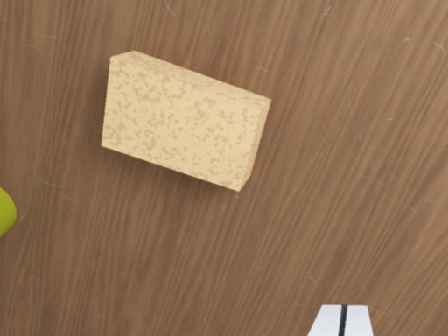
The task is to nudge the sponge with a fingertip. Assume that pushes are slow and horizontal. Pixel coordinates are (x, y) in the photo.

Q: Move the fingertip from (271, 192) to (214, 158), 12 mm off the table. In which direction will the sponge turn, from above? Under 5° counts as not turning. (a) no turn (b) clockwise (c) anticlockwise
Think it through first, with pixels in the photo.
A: In the photo, it goes mostly left.
The center of mass is at (187, 122).
The push's line passes below the center of mass.
Pushing left, below the center of mass, turns it clockwise.
Answer: b
